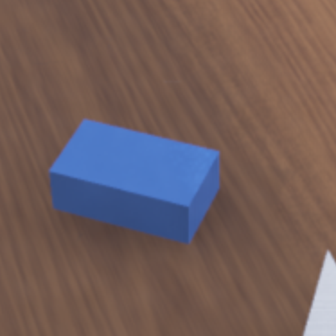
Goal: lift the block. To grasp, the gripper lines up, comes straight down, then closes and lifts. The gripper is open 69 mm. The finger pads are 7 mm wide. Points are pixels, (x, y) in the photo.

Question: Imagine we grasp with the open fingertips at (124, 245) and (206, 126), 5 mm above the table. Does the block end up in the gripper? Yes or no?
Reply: Yes
